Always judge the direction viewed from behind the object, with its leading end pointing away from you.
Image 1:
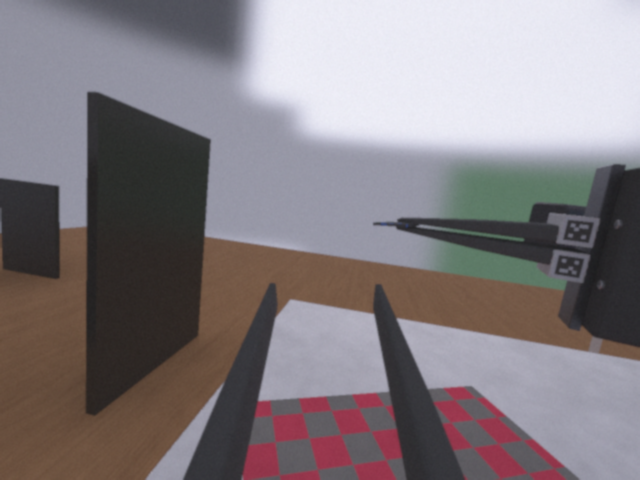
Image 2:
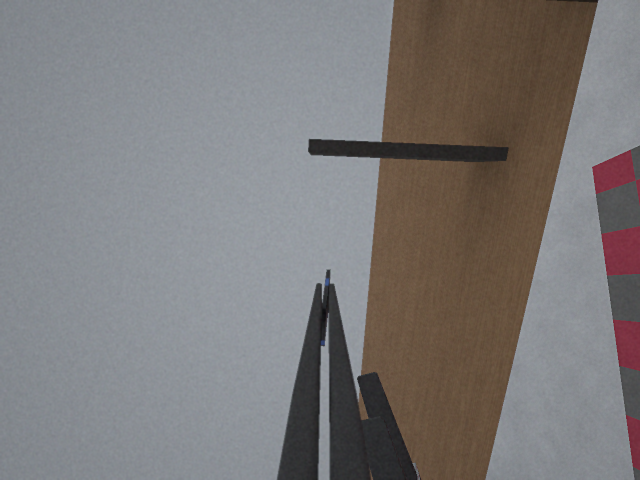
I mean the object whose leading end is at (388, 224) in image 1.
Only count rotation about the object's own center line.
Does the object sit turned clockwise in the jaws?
yes

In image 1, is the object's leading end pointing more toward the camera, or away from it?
toward
